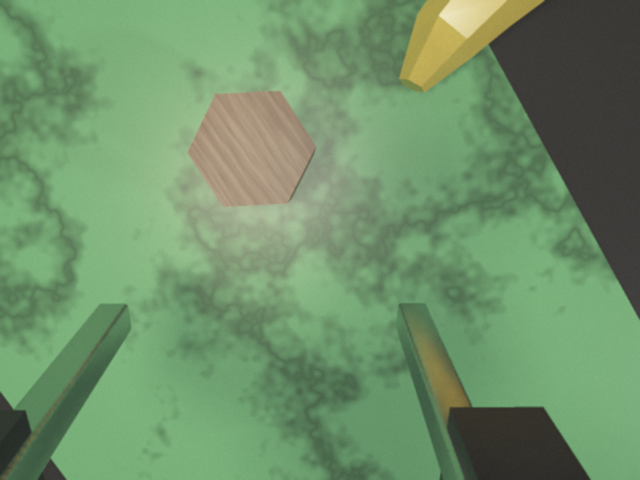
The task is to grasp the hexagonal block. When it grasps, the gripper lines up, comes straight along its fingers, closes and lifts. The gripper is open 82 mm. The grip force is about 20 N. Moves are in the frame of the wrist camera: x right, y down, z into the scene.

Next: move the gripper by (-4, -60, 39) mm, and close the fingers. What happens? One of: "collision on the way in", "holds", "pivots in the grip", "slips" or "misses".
holds

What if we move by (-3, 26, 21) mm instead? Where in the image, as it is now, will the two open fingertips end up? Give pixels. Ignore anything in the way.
(146, 380) and (378, 379)

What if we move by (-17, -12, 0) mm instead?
(75, 276) and (341, 276)
